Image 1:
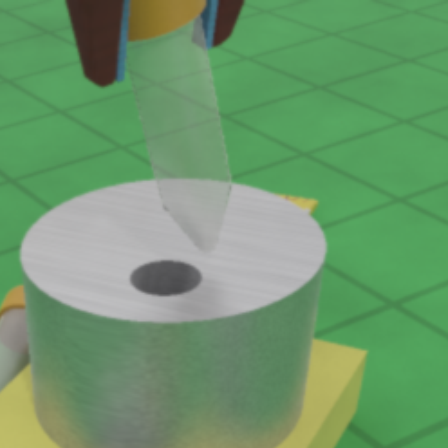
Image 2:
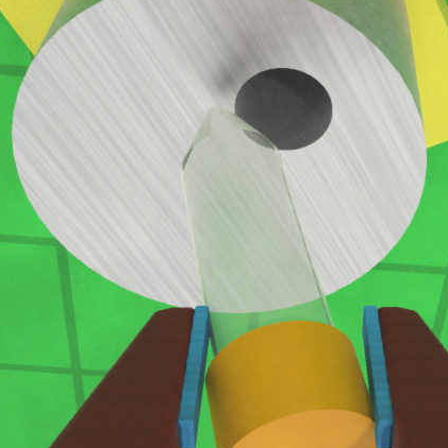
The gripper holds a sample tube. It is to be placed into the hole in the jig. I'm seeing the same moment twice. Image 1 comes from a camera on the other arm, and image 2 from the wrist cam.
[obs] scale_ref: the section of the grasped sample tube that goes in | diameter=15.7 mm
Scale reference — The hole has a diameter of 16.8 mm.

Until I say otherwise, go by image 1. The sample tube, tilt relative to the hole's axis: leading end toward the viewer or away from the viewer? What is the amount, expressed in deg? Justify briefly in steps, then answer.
If it were straight, the sample tube would be seen about 63° from end-on
It's seen about 58° from end-on
Its tail end leans 63 - 58 = 5° toward the viewer, so its leading end points away from the viewer
=> Away, 5°
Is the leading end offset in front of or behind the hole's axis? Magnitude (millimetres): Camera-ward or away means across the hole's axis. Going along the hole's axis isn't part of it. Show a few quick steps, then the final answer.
Image 1: leading end at (207, 247), hole at (165, 277)
Image 2: leading end at (217, 115), hole at (283, 110)
Let g be the gap along the axis, d the offset away from image 1's camera, and s the offset to the right in image 1
s ≈ 9.5 mm
In image 1 it looks 6.7 mm out along the axis: 0.88 g + 0.48 d - 0.01 s = 6.7
In image 2 it looks -10.8 mm across the axis (right is positive): -0.58 d - 0.81 s = -10.8
Solving: g = 4.8 mm, d = 5.4 mm
=> Behind, 5.4 mm
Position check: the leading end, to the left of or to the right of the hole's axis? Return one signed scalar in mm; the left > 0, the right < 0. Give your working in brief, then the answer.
Leading end at (207, 247), hole at (165, 277)
Gap along the axis ≈ 4.8 mm
Pushed straight in, it lands at (206, 266)
Its miss has a component of 40.8 px to the right
Scale that way ≈ 4.31 px/mm
Offset = 40.8 / 4.31 = 9.5 mm
=> -9.5
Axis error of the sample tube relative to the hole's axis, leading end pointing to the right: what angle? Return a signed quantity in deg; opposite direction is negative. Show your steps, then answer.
Leading end at (207, 247)
50 mm back along its center line: (161, 31)
If it were straight, that would be at (220, 11)
The difference has a component of 59.3 px to the left
At about 5.16 px/mm, that's 59.3 / 5.16 = 11.5 mm
Its tail end leans asin(11.5 / 50) = 13° that way, so its leading end points to the right
=> 13
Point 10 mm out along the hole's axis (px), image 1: (166, 237)
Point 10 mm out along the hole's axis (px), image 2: (280, 144)
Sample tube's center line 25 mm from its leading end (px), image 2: (243, 217)
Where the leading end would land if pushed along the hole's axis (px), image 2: (220, 99)
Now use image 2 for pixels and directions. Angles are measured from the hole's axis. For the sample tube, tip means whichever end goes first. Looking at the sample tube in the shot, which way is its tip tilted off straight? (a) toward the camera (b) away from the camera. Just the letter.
a
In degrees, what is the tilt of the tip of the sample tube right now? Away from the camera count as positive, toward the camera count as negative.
-2°
